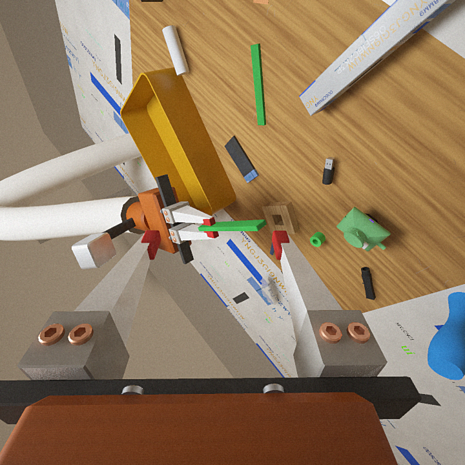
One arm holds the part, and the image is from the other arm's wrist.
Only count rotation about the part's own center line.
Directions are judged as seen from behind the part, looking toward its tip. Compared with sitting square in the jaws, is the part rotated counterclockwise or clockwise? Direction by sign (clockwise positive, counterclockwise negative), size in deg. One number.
7

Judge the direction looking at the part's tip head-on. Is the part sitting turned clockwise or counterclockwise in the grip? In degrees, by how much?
Counterclockwise, 7°

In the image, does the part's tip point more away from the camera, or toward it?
Toward
